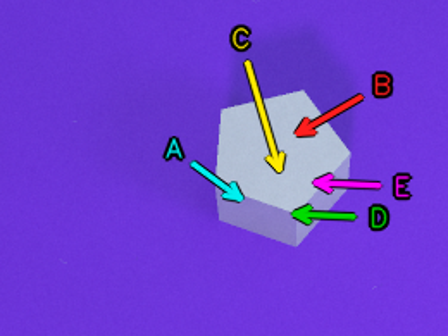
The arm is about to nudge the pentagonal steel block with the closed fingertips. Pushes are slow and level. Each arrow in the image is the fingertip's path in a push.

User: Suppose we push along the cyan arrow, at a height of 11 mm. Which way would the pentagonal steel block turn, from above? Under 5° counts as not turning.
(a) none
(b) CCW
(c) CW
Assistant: b
